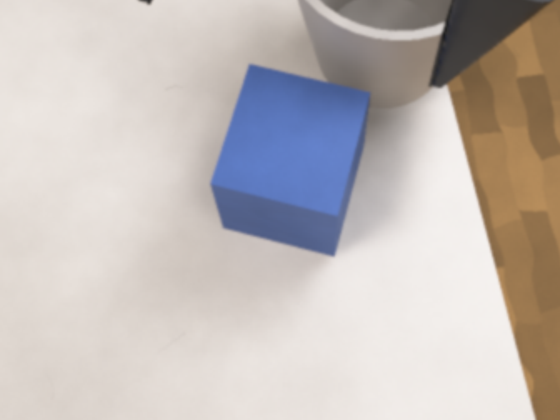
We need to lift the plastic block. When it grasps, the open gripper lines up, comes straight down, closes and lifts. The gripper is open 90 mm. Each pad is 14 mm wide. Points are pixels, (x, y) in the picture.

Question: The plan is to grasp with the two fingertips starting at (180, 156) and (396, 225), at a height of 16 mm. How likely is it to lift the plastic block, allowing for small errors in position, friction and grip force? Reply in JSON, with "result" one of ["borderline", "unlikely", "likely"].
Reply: {"result": "likely"}
